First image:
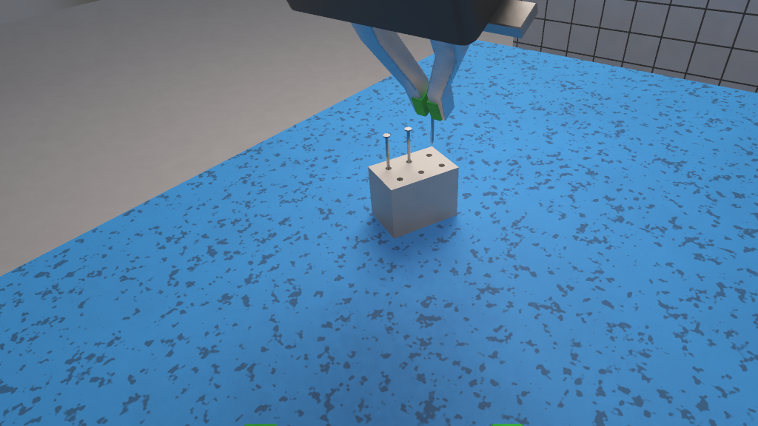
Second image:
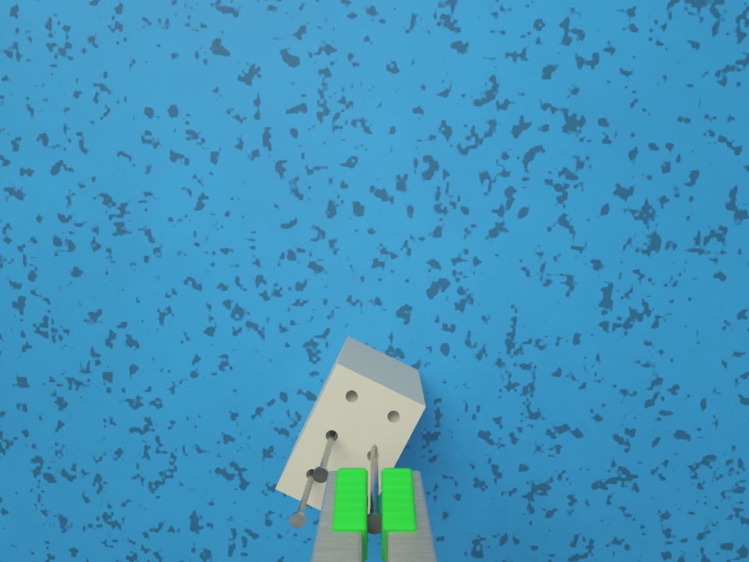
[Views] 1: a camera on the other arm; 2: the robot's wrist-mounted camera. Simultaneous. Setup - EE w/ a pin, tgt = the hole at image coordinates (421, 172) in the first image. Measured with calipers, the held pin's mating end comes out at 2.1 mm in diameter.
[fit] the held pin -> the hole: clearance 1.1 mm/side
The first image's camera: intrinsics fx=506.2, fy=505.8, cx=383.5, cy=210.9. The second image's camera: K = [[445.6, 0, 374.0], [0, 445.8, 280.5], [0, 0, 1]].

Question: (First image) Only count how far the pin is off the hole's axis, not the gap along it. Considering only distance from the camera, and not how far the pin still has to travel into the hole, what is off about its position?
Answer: It is too far from the camera
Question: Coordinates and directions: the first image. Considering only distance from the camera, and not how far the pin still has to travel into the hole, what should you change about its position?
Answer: Move it closer to the camera
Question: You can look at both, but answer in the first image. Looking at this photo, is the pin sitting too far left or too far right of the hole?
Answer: It's sitting too far right.
